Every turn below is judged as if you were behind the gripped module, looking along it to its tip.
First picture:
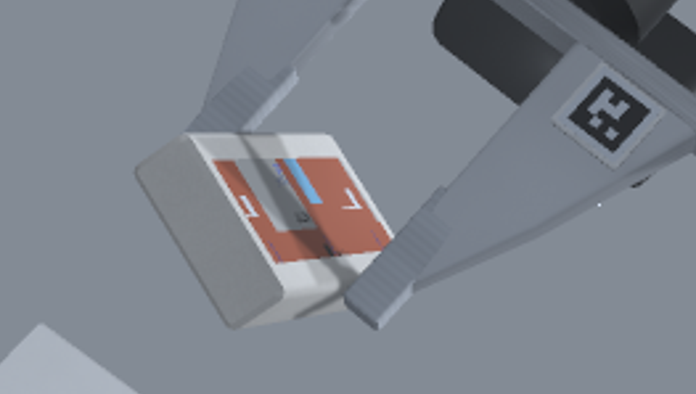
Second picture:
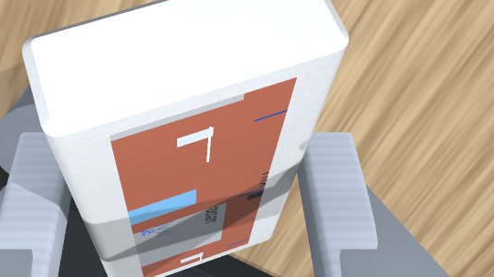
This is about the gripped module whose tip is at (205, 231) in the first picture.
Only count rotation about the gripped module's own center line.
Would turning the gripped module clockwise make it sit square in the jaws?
yes
